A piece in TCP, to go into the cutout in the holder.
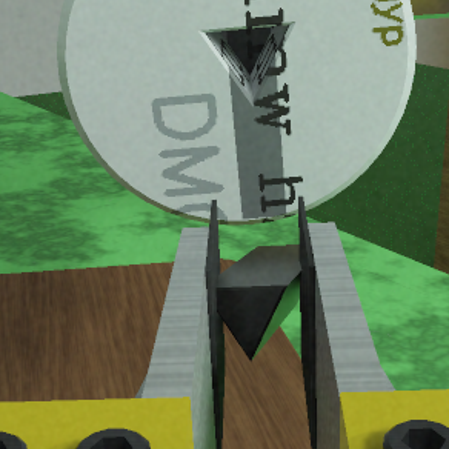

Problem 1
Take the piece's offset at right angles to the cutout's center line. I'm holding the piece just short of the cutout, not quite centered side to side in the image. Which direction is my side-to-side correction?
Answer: Leftward.

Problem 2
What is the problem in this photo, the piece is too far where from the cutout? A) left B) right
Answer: B

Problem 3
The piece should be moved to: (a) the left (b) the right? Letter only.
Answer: a

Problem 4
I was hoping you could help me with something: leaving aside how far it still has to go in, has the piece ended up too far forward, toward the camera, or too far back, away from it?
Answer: back

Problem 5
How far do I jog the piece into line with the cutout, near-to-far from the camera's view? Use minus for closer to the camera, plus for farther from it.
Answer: -28.9 mm

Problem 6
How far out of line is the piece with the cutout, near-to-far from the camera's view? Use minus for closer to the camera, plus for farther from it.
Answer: +28.9 mm

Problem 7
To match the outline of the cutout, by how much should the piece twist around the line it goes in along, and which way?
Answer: Clockwise, 2.3°.

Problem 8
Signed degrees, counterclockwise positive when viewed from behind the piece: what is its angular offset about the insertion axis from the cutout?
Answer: +2.3

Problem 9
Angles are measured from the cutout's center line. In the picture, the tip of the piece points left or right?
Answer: right

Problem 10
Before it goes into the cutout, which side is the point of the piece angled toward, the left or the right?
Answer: It's angled toward the right.

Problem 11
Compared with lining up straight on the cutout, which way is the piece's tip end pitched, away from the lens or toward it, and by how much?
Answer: Away from the lens, 18.9°
